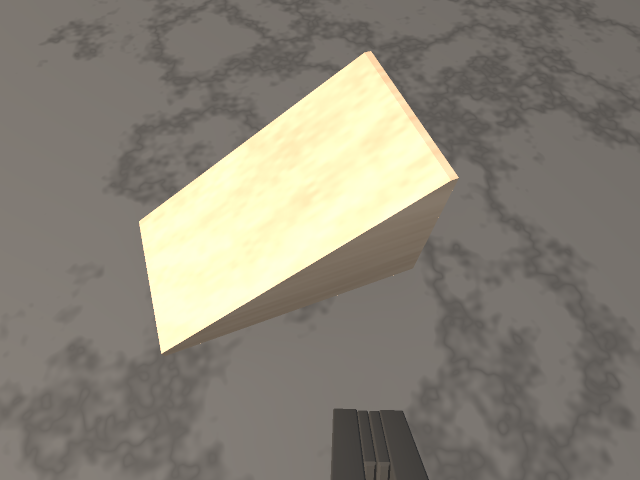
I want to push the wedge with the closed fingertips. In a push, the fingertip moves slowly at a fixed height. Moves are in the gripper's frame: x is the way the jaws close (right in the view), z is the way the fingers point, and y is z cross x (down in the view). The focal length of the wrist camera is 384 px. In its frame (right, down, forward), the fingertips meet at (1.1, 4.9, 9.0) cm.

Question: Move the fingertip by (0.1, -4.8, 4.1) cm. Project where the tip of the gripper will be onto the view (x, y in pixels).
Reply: (361, 218)

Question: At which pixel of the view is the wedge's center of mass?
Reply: (305, 209)

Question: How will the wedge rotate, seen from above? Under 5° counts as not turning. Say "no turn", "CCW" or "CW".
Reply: CCW
